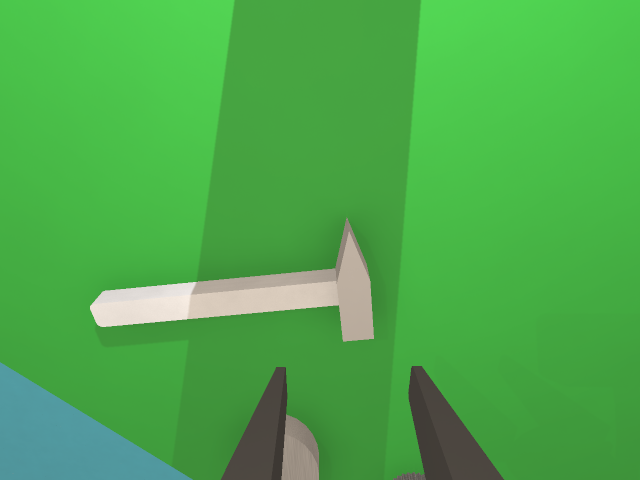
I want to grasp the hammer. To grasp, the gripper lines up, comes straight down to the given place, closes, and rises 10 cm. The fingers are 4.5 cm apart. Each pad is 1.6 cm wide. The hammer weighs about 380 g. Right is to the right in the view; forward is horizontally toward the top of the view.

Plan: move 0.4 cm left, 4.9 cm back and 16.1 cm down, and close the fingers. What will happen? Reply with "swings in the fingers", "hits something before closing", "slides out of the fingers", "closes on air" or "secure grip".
hits something before closing

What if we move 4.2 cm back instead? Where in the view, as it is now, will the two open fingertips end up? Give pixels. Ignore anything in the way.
(290, 456) and (399, 455)

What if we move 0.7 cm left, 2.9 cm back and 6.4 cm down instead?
(283, 330) and (367, 329)

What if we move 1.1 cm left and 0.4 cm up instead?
(254, 389) and (380, 388)

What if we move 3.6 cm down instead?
(292, 319) and (393, 318)

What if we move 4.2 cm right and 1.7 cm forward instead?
(406, 343) and (536, 342)

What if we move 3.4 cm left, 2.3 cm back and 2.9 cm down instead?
(218, 371) and (317, 370)
